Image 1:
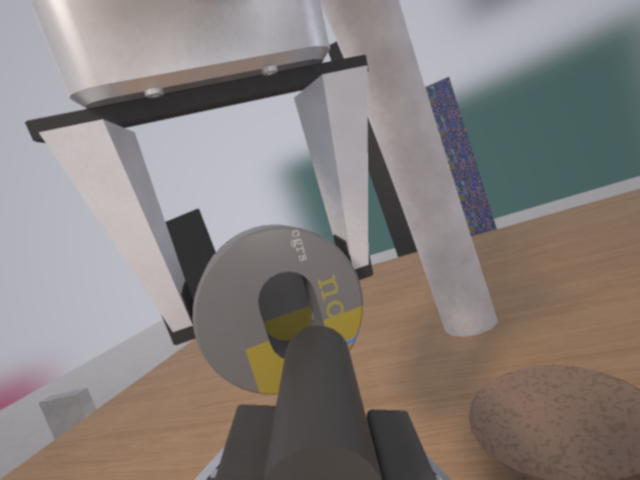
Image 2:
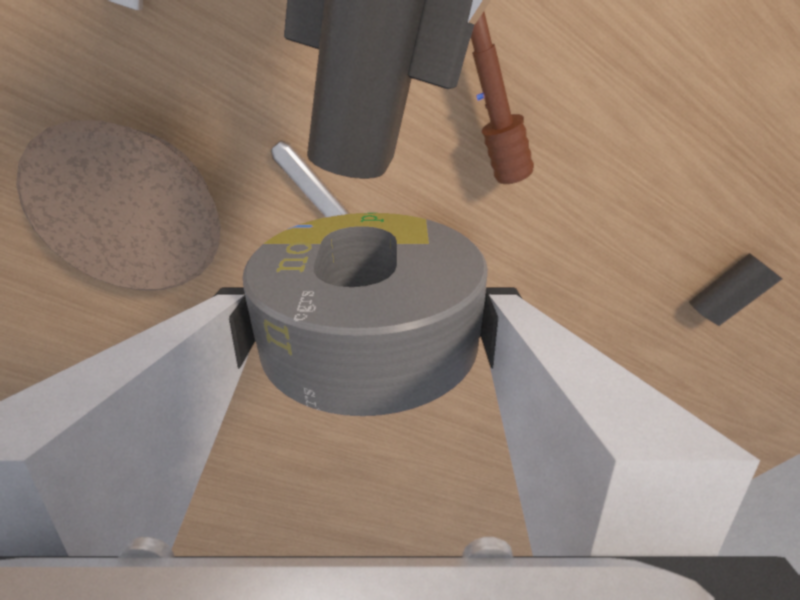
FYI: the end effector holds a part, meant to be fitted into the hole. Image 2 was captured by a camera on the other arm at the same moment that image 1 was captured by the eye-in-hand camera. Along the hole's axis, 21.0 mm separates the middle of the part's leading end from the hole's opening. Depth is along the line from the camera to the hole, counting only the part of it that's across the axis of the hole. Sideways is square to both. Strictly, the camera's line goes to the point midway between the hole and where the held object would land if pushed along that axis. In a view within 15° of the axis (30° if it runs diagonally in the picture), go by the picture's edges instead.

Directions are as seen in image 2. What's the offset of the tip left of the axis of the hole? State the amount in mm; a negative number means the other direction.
0
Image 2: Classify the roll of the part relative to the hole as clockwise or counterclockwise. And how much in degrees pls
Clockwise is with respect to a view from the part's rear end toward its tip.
9° clockwise
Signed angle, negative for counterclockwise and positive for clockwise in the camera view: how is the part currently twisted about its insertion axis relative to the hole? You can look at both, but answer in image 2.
9°
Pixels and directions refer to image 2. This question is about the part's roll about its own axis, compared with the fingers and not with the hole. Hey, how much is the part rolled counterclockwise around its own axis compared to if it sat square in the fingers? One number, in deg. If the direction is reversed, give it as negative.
+11
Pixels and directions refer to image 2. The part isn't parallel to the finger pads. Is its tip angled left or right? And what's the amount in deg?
1° left
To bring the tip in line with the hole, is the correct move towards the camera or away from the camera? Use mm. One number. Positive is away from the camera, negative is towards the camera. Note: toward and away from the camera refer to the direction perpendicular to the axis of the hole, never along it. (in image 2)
-13
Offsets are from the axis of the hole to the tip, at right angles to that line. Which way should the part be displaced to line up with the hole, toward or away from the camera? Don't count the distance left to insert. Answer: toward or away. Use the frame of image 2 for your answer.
toward
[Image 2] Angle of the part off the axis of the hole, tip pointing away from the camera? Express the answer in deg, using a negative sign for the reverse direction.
+4
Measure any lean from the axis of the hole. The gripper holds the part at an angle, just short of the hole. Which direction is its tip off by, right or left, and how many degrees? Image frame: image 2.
Left, 13 degrees
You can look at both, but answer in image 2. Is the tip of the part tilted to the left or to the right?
The tip is tilted to the left.
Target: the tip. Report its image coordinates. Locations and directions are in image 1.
(320, 376)
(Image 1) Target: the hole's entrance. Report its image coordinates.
(292, 316)
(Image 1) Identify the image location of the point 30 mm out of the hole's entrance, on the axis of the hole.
(312, 349)
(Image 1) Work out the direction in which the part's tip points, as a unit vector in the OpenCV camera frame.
[-0.02, -0.10, 0.99]
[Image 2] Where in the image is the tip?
(353, 154)
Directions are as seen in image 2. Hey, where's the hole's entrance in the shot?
(357, 253)
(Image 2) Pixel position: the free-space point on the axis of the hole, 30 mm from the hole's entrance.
(350, 128)
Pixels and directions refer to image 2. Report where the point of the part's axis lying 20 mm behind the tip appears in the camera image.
(368, 67)
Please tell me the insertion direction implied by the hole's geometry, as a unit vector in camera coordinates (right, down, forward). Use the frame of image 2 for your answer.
[0.00, 0.83, 0.55]
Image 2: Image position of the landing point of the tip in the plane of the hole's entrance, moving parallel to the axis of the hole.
(357, 231)
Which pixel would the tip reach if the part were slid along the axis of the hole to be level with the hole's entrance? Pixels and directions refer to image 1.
(305, 349)
